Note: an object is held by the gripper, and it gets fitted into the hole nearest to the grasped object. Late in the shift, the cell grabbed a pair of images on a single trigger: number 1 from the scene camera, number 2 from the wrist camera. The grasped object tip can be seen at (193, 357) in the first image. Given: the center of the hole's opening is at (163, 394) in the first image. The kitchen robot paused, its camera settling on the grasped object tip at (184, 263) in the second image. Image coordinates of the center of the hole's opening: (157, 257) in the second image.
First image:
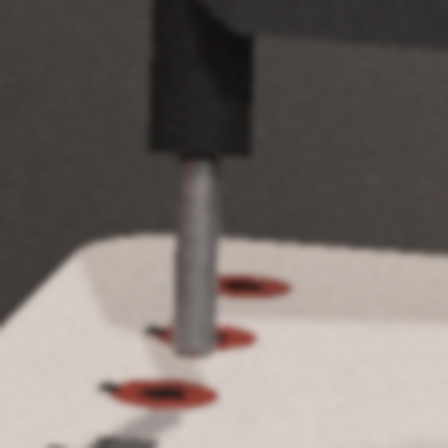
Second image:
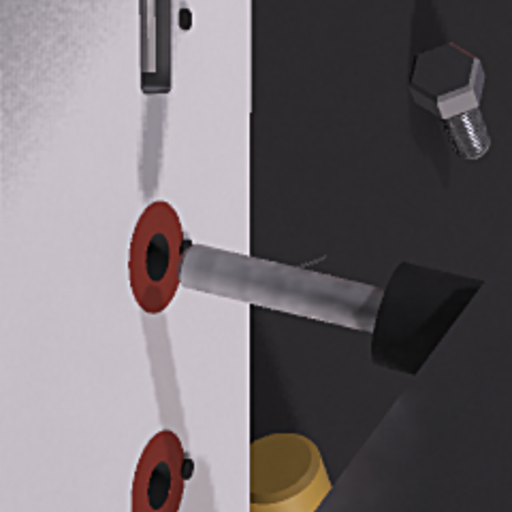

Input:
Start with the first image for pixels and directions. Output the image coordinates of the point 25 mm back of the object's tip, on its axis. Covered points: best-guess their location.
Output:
(201, 77)
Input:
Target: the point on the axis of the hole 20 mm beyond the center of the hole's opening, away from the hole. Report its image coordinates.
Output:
(169, 174)
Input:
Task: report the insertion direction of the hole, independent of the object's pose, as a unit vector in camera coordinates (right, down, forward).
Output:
[-0.02, 1.00, 0.06]
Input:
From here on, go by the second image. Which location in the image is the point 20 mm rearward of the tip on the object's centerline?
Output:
(413, 319)
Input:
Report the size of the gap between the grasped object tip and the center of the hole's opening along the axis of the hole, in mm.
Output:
3.6 mm
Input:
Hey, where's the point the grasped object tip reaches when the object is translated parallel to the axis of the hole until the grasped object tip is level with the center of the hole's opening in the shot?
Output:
(142, 261)
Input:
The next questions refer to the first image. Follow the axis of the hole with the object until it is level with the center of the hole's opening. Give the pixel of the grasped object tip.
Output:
(192, 397)
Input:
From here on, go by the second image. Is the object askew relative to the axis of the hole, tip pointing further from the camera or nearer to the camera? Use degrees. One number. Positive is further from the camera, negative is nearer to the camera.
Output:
-4
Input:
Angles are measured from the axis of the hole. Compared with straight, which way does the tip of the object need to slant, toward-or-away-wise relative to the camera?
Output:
Away from the camera
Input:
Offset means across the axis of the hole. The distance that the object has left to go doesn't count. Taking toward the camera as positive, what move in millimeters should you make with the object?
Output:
-2.7 mm
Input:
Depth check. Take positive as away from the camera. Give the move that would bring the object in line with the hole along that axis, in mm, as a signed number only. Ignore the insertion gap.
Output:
+2.7
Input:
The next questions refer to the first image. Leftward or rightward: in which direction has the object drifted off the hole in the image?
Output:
Rightward
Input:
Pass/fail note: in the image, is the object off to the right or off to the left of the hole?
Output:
Off to the right
